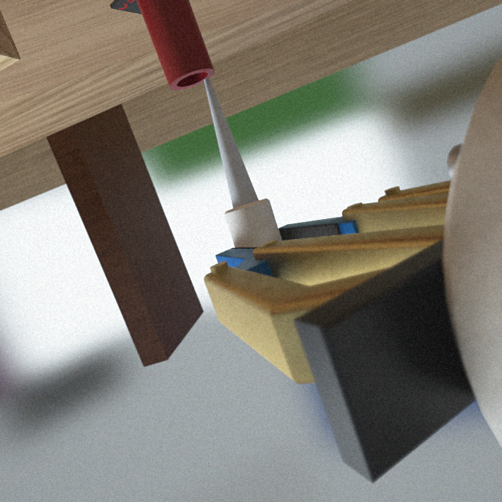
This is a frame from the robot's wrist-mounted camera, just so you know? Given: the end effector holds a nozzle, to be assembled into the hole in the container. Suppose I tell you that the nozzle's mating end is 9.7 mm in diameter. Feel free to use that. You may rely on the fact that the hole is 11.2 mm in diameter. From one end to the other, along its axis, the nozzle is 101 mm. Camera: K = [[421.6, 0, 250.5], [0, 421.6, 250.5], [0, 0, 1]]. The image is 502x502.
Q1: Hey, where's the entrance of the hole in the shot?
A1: [192, 79]

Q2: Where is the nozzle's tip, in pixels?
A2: [206, 79]

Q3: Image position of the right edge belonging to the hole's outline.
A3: [207, 73]

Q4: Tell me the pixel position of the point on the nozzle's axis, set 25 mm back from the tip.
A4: [229, 150]

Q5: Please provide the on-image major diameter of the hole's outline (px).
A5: 33

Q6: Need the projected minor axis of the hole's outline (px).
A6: 10

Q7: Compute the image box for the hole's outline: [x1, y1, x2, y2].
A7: [176, 72, 207, 86]

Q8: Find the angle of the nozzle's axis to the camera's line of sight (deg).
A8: 73.5

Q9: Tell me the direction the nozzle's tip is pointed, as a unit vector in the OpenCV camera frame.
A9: [-0.30, -0.95, -0.11]

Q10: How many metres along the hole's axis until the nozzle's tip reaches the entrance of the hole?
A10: 0.0012 m

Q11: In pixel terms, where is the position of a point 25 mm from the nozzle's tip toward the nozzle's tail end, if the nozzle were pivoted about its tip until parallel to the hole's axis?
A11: [232, 149]

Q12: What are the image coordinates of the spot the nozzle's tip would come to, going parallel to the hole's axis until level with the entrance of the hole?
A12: [205, 75]

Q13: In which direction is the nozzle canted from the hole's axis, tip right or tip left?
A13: right

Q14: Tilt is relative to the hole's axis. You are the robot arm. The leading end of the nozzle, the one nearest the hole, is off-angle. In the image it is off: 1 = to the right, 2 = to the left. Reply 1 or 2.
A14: 1

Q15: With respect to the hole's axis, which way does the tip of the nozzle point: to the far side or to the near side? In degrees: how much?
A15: 1.3° to the far side
